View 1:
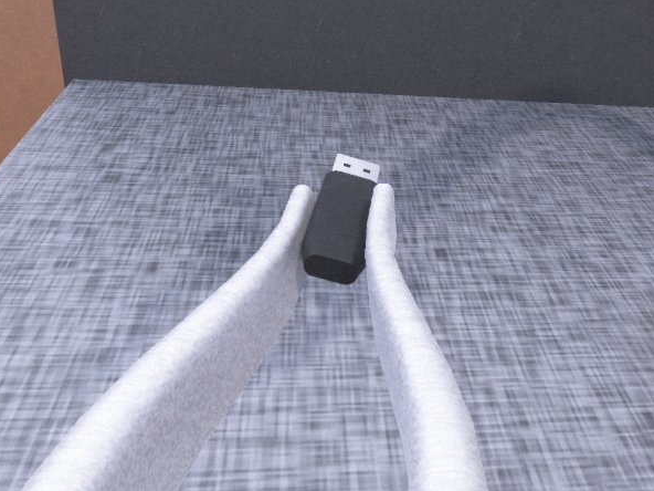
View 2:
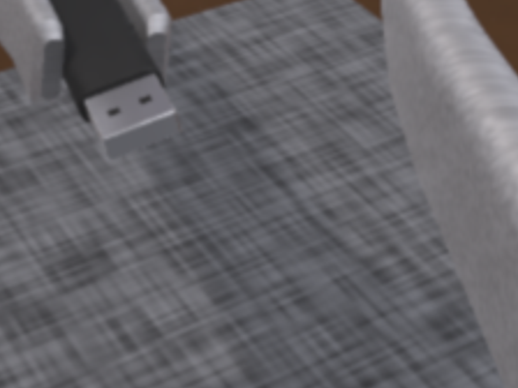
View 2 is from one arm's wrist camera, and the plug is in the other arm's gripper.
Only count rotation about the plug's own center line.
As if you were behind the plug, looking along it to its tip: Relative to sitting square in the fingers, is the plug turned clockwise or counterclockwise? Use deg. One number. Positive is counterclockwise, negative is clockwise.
-19
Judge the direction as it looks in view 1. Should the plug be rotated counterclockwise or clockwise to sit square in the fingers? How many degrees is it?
Counterclockwise, 19°
